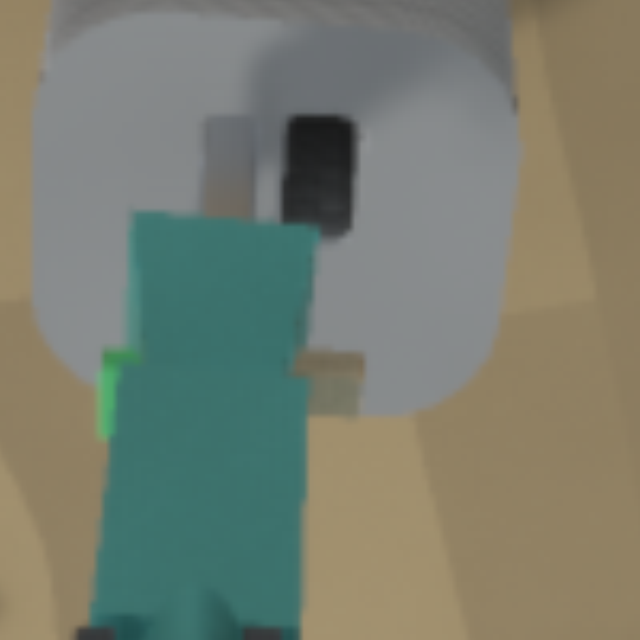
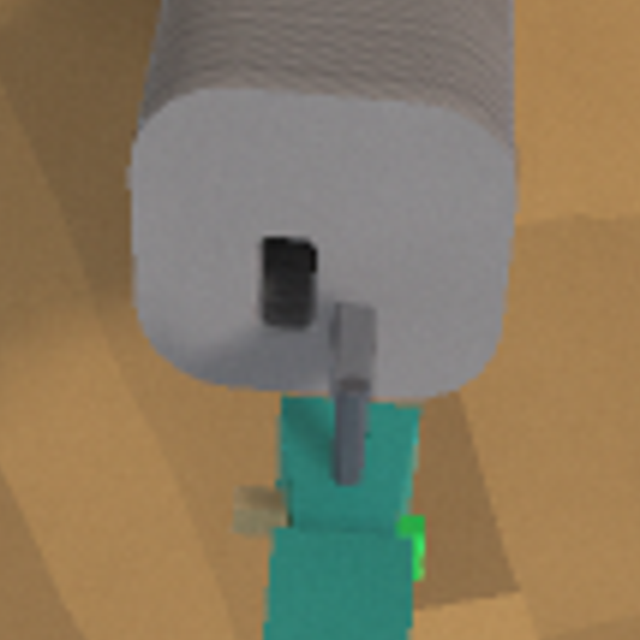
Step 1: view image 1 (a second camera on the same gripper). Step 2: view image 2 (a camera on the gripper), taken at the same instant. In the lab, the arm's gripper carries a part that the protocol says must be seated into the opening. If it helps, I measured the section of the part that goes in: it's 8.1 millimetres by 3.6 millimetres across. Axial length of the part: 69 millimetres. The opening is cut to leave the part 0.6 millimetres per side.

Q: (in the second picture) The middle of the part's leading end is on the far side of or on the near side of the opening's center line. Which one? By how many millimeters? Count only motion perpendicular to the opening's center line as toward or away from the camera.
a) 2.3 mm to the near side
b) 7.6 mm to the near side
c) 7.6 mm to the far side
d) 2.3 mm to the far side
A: d

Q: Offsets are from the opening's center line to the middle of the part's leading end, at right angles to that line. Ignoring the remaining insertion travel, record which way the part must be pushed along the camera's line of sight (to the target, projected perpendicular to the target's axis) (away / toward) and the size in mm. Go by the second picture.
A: Toward, 2.3 mm
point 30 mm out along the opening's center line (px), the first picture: (314, 456)
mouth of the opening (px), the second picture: (286, 287)
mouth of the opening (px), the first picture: (319, 181)
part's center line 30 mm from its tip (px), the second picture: (339, 583)
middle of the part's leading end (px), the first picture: (228, 168)
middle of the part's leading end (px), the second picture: (353, 340)
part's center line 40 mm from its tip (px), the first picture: (200, 561)

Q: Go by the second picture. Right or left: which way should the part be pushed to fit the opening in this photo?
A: It should be pushed to the left.
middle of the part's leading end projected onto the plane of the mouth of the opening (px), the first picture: (230, 141)
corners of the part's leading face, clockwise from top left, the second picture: (335, 301), (377, 305), (370, 378), (330, 374)
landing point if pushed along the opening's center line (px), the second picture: (355, 316)
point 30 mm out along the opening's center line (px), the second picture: (262, 523)
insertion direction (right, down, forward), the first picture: [-0.02, -0.66, 0.75]
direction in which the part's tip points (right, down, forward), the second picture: [-0.01, -0.76, 0.65]
